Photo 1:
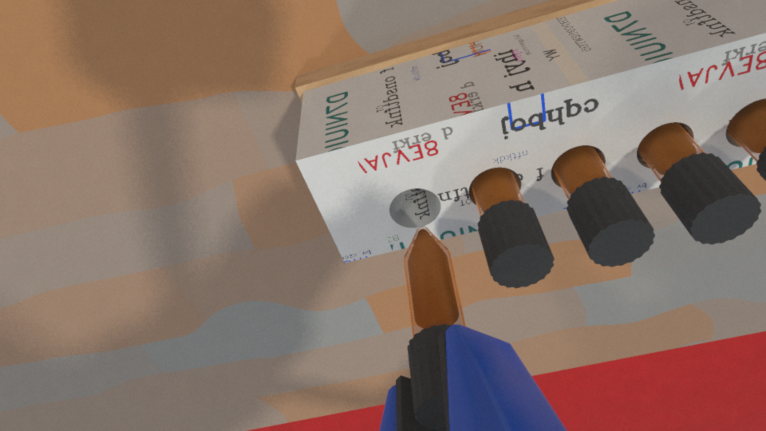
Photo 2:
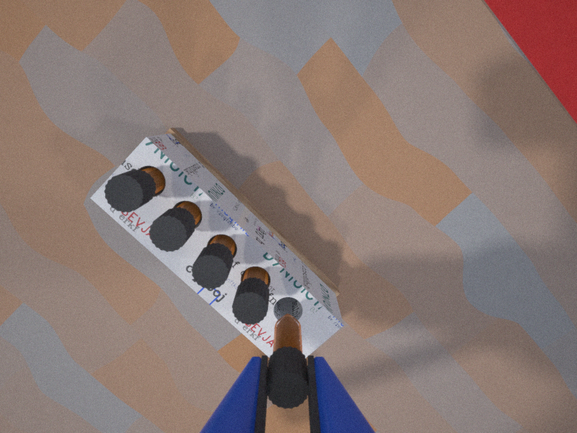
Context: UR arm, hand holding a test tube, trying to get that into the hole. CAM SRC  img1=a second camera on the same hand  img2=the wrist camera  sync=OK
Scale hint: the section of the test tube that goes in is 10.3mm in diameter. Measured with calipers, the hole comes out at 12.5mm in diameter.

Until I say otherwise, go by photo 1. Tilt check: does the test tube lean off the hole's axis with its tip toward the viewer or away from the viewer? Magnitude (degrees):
0°
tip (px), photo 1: x=422, y=230
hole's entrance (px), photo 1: x=415, y=208
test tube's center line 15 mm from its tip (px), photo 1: x=430, y=278
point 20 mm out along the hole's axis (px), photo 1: x=424, y=269
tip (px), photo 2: x=287, y=316
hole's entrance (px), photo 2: x=288, y=310
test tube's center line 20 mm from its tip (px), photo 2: x=287, y=343
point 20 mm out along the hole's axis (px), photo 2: x=288, y=335
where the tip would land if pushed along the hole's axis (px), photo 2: x=287, y=308
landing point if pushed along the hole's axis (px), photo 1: x=419, y=209
